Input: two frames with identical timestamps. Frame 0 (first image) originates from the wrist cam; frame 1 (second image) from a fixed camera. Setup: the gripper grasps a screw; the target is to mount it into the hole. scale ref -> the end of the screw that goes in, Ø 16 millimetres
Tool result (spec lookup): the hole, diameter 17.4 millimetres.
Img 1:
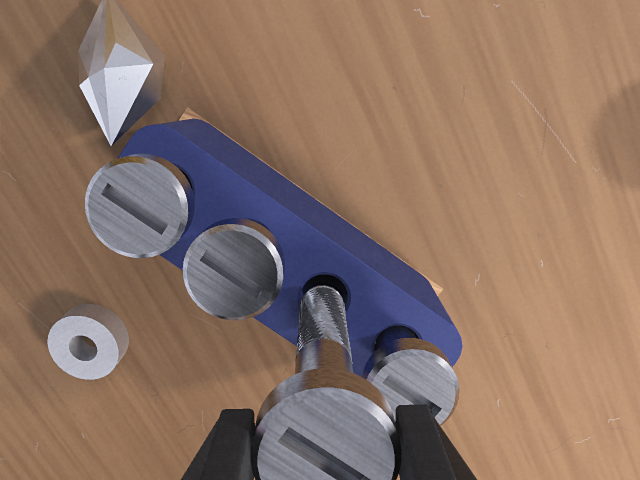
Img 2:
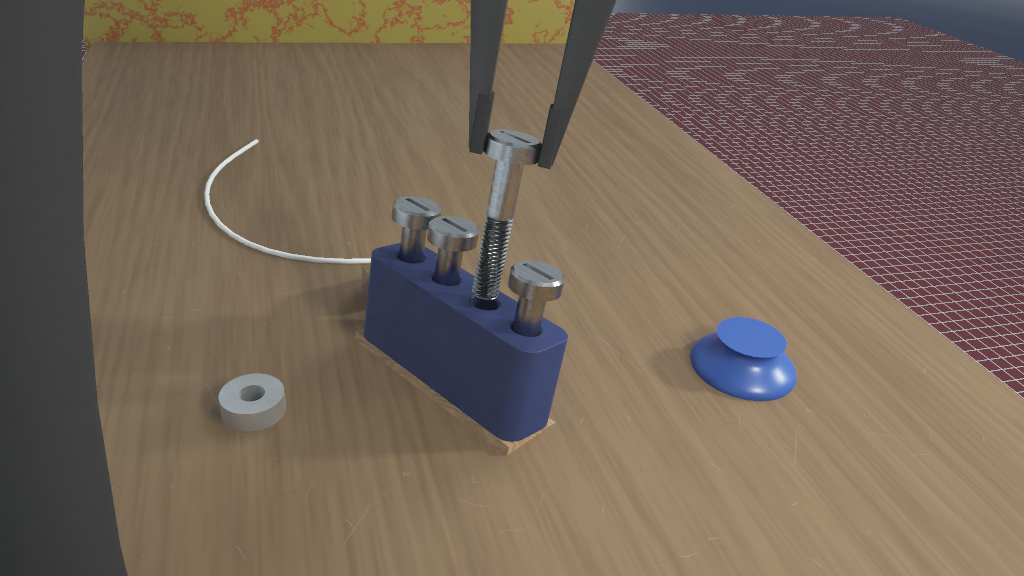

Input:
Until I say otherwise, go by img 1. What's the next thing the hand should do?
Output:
Shift the screw 0.7 mm to the right and 1.1 mm nearer to the camera. Then slide it straight in.
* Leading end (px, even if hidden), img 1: (322, 305)
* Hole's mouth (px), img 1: (324, 297)
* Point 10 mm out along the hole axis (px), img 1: (324, 307)
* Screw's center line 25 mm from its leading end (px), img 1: (322, 331)
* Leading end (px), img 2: (484, 294)
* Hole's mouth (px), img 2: (484, 302)
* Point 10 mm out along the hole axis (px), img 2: (487, 287)
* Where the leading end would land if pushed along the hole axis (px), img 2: (483, 302)
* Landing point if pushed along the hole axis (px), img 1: (322, 300)
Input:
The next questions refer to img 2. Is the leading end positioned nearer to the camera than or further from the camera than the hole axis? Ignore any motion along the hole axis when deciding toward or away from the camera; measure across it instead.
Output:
Nearer
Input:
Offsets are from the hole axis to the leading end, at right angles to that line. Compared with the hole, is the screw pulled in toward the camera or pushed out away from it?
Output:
Pulled in
